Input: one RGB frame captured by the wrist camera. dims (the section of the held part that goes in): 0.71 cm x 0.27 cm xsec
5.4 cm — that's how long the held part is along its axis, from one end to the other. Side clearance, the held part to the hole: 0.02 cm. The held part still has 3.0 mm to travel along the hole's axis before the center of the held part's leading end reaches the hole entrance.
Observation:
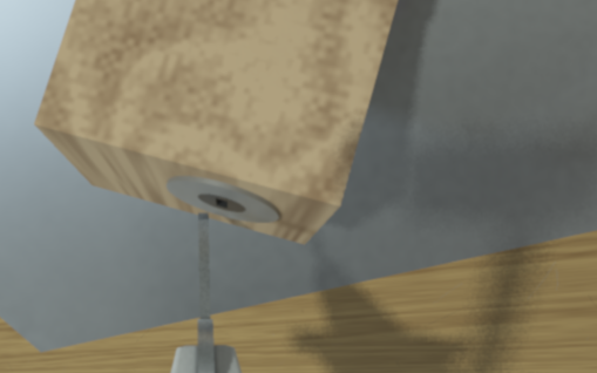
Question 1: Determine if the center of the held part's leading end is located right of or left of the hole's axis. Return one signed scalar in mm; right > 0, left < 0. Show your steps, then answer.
Tip at [203, 214], hole at [221, 203]
Gap along the axis ≈ 3.0 mm
Pushed straight in, it lands at [206, 203]
Its miss has a component of 14.4 px left
Scale that way ≈ 3.76 px/mm
Offset = 14.4 / 3.76 = 3.8 mm
So: -3.8

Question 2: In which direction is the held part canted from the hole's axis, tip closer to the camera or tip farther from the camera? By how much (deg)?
farther, 12 degrees

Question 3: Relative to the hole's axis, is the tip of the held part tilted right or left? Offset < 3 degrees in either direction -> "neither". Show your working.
Tip at [203, 214]
30 mm back along its center line: [205, 323]
If it were straight, that would be at [171, 320]
The difference has a component of 32.9 px right
At about 3.83 px/mm, that's 32.9 / 3.83 = 8.6 mm
Its rear end leans asin(8.6 / 30) = 17° that way, so its tip points left
So: left

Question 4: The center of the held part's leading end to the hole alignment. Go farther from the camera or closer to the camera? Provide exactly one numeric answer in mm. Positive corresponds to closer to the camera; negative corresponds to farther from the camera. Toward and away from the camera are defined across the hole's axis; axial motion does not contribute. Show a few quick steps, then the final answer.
Tip at [203, 214], hole at [221, 203]
Gap along the axis ≈ 3.0 mm
Pushed straight in, it lands at [206, 203]
Its miss has a component of 4.9 px farther from the camera
Scale that way ≈ 0.87 px/mm
Offset = 4.9 / 0.87 = 5.6 mm
So: 5.6

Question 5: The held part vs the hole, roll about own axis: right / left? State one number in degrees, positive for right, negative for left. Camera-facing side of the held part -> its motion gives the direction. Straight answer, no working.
1
